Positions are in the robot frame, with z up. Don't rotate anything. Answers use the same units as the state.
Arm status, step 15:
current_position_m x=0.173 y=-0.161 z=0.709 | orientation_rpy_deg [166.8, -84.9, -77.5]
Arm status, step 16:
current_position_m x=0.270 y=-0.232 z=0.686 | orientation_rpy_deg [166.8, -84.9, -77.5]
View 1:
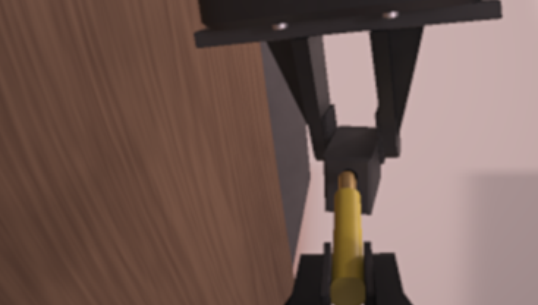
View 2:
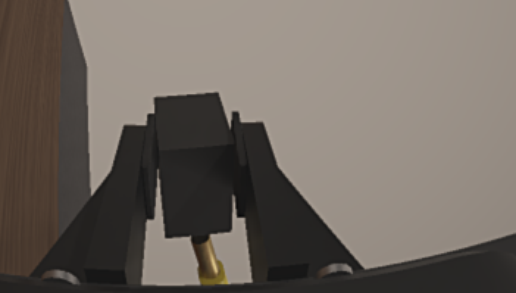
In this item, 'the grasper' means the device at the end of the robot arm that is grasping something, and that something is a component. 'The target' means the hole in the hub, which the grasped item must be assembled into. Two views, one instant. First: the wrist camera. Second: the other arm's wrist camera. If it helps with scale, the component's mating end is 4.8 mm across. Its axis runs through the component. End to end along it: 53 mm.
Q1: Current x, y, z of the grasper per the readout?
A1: x=0.270 y=-0.232 z=0.686
